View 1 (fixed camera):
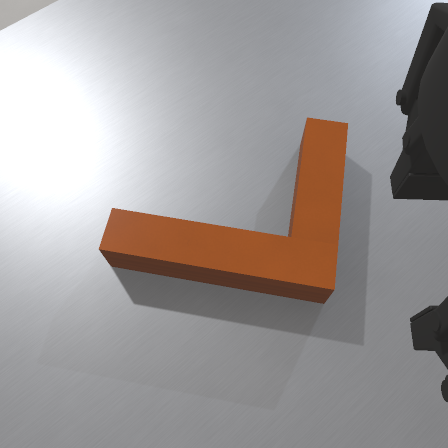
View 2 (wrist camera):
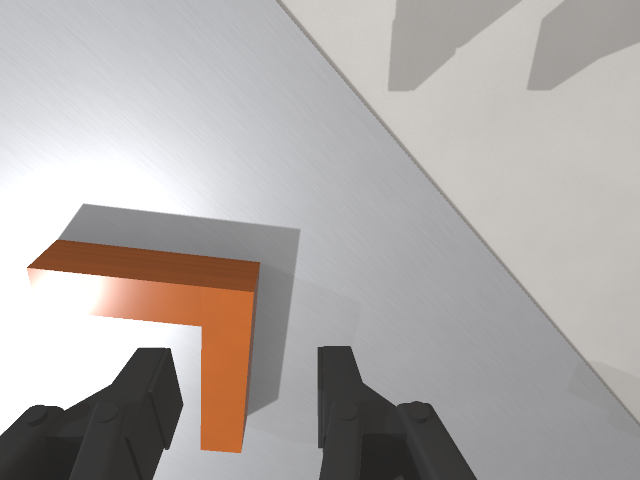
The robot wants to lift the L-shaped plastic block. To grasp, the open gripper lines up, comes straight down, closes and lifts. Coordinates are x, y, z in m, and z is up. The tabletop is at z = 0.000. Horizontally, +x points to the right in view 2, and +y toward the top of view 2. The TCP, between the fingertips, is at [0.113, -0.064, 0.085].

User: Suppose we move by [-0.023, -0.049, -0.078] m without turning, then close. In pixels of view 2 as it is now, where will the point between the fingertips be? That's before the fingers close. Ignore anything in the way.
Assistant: [229, 327]

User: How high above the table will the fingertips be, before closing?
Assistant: 0.007 m

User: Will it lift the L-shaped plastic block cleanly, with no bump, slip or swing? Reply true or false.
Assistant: true
